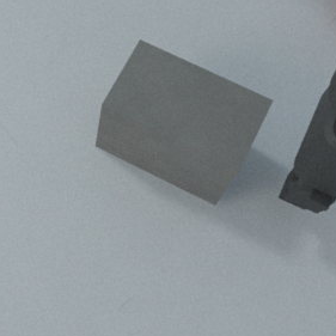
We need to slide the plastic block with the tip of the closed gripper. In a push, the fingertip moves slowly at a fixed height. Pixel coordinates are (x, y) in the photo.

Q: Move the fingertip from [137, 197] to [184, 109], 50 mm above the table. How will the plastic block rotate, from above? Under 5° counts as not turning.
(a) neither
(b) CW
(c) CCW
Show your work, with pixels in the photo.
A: In the photo, it goes mostly up.
The center of mass is at [178, 124]. Projected to the push's height, it's at [182, 115].
The push's line passes through the center of mass.
Pushing up, through the center of mass, slides it with almost no turn.
Answer: a
